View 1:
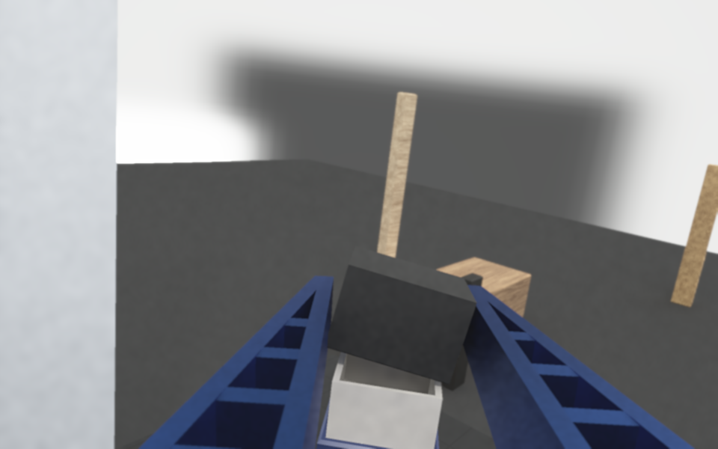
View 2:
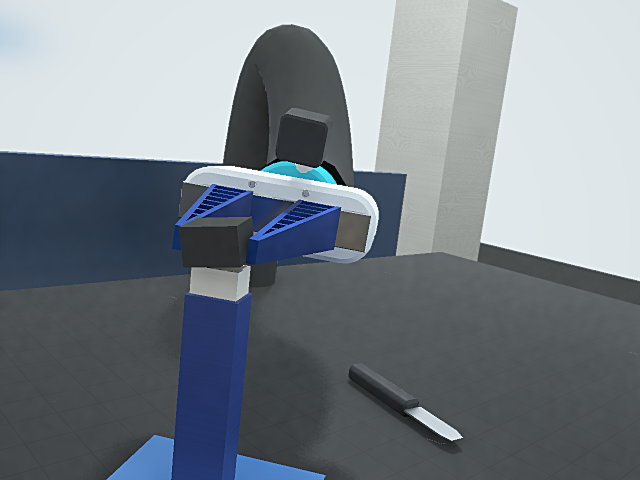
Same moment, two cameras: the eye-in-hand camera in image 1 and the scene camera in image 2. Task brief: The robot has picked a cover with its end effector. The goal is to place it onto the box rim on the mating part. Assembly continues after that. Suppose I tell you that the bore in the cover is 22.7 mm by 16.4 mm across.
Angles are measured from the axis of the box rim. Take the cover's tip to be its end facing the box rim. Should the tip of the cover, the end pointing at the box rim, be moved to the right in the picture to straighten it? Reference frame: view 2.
No
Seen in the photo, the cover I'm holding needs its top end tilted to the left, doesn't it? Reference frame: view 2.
No
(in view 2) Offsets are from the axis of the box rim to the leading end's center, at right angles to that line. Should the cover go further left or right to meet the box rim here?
right
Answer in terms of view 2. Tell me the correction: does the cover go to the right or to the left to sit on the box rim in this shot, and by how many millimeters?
To the right, 0.8 millimeters
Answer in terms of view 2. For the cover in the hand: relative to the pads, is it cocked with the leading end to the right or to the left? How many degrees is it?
13° right
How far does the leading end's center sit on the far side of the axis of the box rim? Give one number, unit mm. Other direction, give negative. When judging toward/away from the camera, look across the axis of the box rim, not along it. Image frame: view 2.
-4.6
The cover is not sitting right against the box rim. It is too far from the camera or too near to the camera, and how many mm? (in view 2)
Too near to the camera, by 4.6 mm.
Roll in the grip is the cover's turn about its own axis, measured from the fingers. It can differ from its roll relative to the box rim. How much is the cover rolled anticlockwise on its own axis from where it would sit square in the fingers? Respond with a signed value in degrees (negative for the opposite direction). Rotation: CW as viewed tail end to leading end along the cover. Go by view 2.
-4
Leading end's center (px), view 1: (387, 347)
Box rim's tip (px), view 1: (388, 371)
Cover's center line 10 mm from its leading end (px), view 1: (400, 305)
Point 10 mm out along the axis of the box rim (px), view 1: (394, 327)
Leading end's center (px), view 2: (220, 261)
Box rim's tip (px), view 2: (221, 265)
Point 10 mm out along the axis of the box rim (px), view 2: (223, 243)
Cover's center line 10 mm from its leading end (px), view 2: (217, 239)
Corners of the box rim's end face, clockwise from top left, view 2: (191, 265), (206, 258), (250, 266), (238, 273)
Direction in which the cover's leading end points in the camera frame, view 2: [0.06, 0.97, 0.22]
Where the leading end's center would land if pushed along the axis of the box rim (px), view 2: (219, 268)
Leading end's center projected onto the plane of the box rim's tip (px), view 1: (385, 360)
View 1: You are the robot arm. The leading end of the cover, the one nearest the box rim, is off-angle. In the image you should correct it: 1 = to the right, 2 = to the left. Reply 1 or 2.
1
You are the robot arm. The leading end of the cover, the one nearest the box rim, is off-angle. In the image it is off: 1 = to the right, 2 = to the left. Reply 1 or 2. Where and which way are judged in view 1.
2
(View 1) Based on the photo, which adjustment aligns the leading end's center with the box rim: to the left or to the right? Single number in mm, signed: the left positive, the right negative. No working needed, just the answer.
-1.0
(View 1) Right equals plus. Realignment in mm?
1.0 mm
